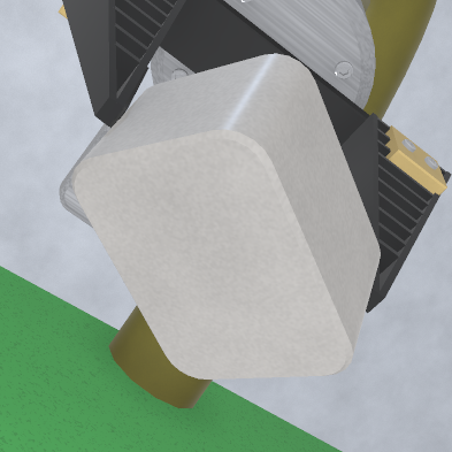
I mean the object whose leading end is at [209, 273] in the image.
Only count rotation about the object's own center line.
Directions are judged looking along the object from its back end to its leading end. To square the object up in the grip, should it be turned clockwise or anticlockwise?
clockwise
